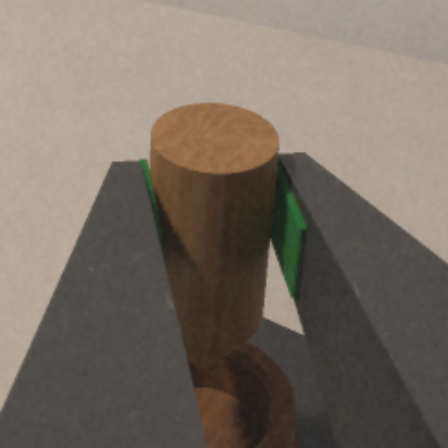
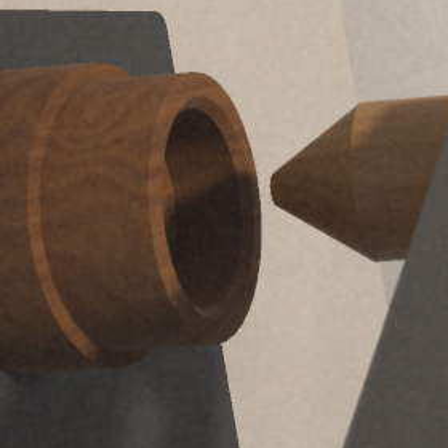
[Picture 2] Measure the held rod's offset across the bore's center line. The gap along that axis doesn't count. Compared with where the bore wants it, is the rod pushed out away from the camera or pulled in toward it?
Pushed out
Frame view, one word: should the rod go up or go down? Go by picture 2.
down
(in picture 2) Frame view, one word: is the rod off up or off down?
up
